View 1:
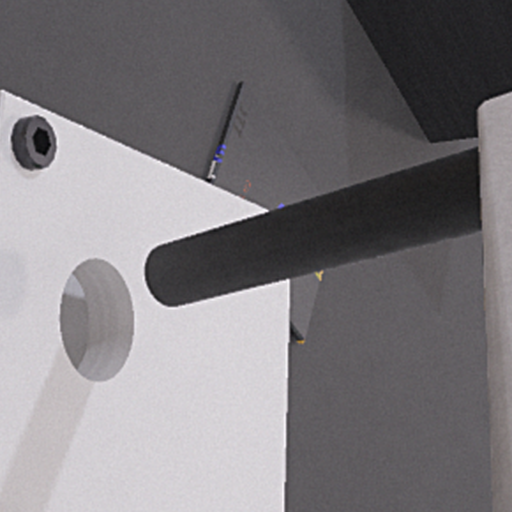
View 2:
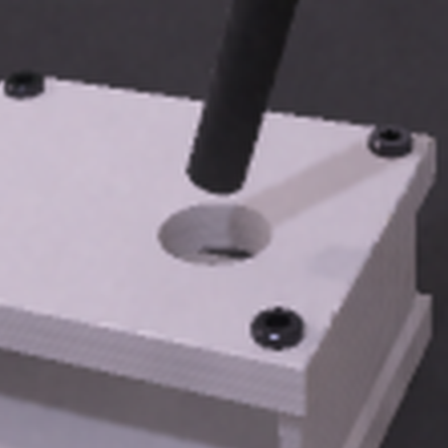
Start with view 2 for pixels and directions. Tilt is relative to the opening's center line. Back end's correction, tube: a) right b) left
b
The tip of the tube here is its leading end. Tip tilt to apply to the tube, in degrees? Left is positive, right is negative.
-14°
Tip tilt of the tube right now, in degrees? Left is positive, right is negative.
+14°
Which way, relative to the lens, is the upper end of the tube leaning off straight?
Toward the lens
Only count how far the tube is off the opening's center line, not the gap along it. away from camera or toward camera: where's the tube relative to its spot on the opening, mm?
toward camera, 5.3 mm
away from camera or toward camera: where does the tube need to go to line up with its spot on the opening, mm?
away from camera, 5.3 mm
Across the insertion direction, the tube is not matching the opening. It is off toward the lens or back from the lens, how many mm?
Toward the lens, 5.3 mm.
